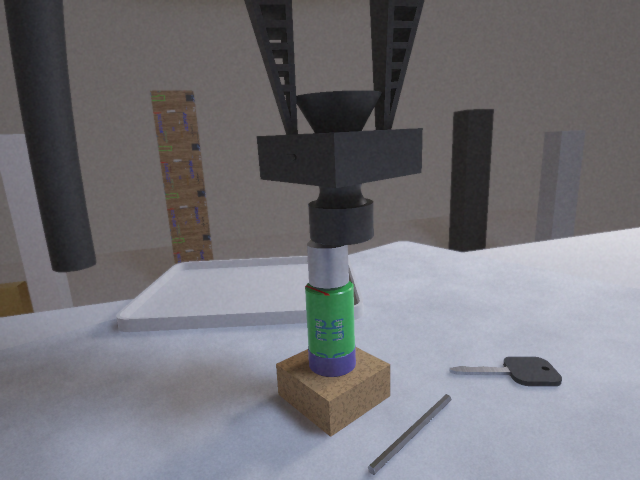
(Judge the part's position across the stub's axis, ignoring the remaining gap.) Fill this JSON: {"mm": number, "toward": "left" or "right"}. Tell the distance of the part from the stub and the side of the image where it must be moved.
{"mm": 7, "toward": "left"}
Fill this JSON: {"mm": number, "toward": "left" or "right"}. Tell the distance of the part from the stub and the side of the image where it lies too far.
{"mm": 7, "toward": "right"}
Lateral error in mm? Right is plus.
7 mm
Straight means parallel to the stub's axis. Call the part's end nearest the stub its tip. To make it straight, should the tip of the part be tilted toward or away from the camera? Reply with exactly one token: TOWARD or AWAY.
TOWARD
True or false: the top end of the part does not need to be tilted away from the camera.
False
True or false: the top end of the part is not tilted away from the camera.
True
